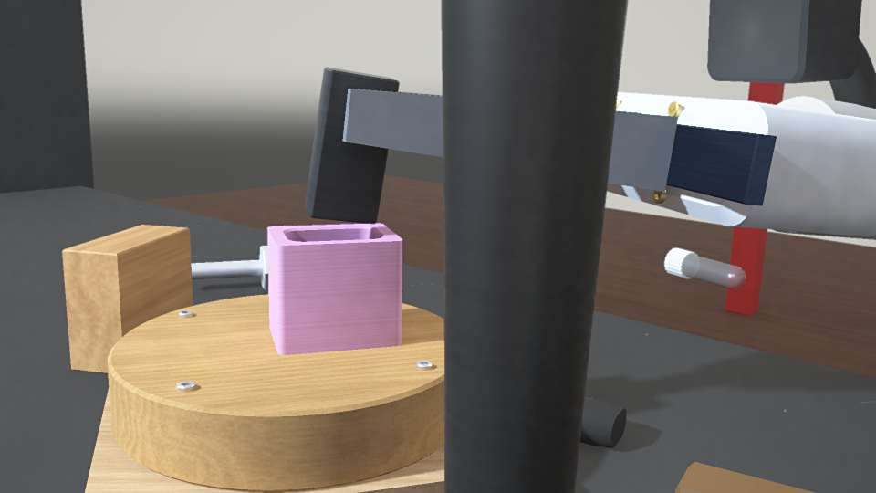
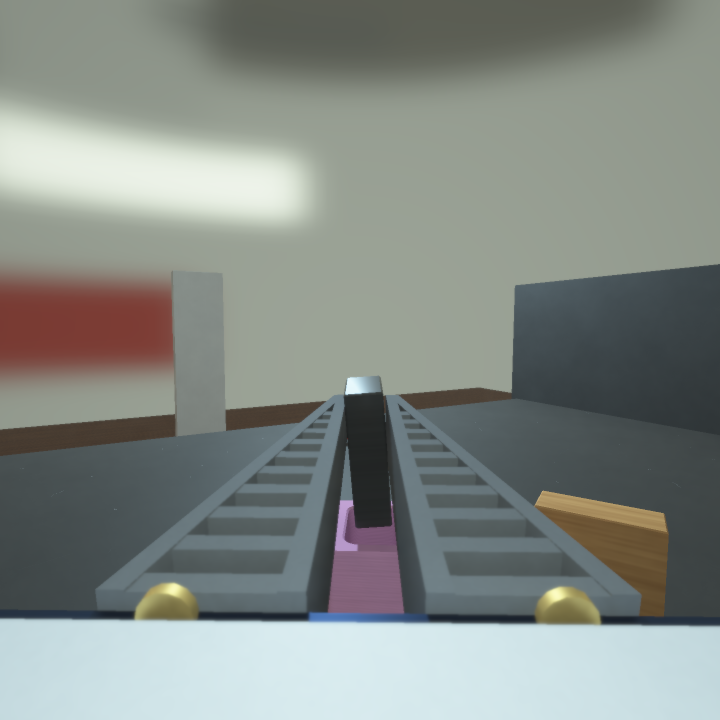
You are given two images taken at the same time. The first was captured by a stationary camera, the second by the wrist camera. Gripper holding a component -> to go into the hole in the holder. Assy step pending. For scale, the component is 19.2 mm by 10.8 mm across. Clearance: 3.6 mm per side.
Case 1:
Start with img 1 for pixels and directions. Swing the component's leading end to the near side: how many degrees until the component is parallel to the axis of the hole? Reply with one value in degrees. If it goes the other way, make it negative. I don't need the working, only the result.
3
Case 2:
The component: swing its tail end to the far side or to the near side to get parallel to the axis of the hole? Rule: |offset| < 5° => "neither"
neither
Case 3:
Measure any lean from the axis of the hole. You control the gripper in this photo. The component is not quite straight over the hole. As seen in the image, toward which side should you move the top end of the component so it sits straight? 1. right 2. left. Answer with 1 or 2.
2
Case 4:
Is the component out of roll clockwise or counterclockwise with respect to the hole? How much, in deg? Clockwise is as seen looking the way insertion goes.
counterclockwise, 1°
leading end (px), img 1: [340, 216]
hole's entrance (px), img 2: [375, 523]
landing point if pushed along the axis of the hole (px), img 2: [373, 525]
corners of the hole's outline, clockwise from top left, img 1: [283, 229], [371, 226], [385, 238], [290, 241]
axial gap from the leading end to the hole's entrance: 4.9 mm
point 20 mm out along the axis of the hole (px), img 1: [333, 163]
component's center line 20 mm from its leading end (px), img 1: [350, 147]
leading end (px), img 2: [373, 510]
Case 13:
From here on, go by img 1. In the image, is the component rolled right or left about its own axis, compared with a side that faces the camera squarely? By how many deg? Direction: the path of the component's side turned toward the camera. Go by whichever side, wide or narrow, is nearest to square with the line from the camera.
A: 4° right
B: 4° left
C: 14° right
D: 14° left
C
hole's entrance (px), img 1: [333, 233]
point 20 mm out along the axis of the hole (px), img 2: [375, 460]
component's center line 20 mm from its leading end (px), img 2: [368, 450]
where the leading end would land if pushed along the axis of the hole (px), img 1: [340, 233]
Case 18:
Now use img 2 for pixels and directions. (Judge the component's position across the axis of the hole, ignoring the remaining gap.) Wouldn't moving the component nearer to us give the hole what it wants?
No
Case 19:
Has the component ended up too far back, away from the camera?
No
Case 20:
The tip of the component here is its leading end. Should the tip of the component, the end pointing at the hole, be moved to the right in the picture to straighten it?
No
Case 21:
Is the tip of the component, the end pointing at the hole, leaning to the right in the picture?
Yes
